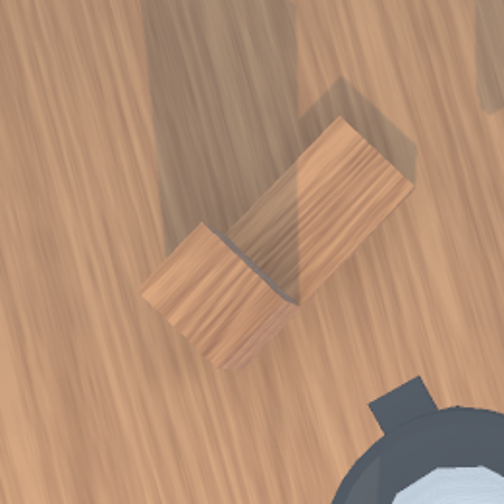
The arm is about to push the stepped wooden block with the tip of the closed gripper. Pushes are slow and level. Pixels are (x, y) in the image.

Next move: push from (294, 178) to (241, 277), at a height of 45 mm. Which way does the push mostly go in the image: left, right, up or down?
down

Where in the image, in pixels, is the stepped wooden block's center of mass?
(246, 278)

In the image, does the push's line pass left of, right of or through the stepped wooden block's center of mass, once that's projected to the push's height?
Through it

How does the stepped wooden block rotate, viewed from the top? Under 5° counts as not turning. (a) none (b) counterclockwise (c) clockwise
a
